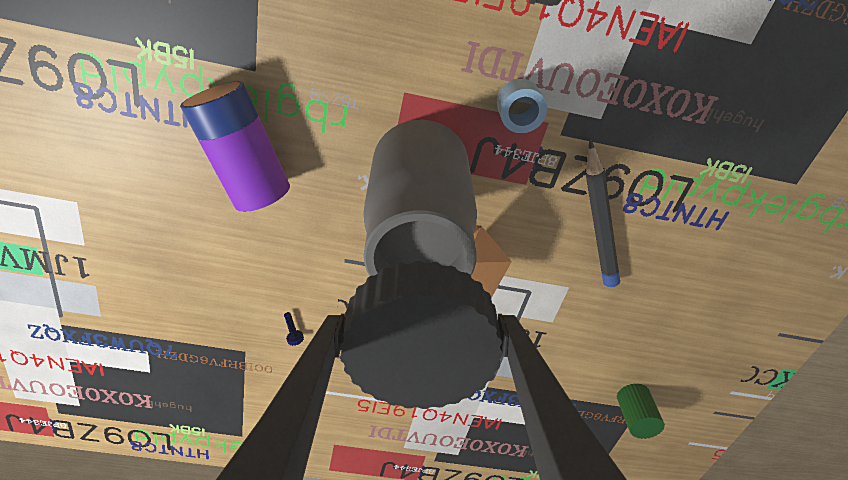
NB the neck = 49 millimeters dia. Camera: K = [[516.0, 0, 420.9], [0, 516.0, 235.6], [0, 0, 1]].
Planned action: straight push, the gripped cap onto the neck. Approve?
Yes. It's lined up and straight, so slide it straight on.
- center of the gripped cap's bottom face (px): (421, 321)
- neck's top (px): (420, 260)
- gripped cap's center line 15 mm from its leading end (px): (421, 351)
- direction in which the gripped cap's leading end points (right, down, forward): [0.00, -0.55, 0.83]
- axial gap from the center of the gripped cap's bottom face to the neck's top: 38 mm
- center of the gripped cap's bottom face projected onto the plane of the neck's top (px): (421, 260)
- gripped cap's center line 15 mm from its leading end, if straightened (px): (421, 351)
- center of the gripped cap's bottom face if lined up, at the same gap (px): (419, 321)
